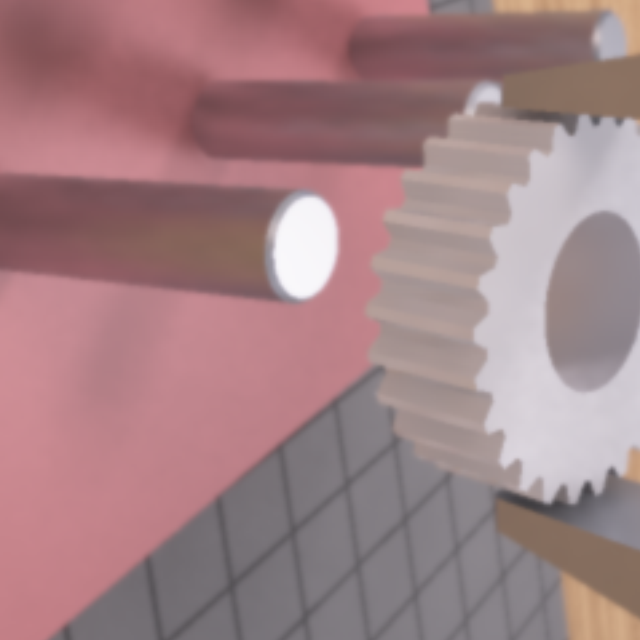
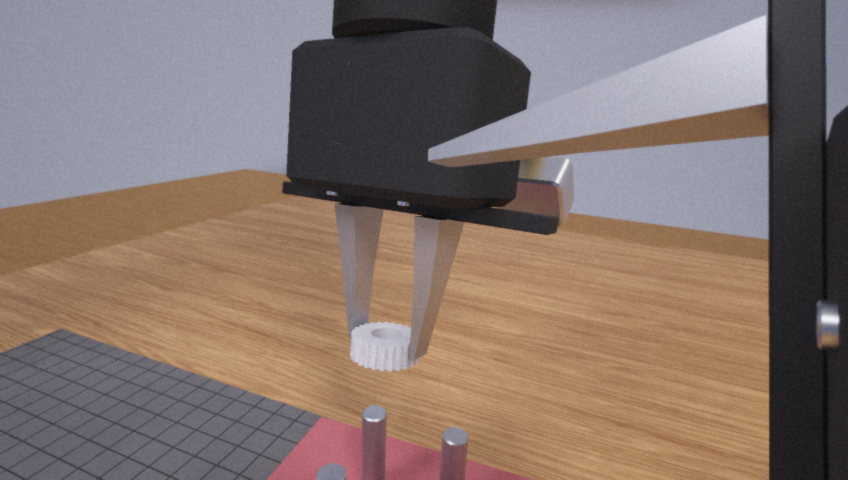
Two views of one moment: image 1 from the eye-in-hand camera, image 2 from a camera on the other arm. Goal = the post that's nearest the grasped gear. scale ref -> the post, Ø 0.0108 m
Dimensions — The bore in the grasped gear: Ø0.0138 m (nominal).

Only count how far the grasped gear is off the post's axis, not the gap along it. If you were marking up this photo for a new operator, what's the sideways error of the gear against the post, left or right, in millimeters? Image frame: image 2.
Right, 4.1 mm
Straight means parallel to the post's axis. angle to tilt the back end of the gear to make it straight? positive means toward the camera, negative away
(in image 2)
+8°
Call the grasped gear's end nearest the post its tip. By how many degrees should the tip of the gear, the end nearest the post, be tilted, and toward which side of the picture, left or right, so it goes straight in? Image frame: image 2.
3° to the right
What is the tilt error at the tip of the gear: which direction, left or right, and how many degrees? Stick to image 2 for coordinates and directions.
Left, 3°
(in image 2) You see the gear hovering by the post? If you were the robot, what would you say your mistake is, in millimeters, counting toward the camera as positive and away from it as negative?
-5.3 mm
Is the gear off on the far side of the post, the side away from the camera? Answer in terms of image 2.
Yes
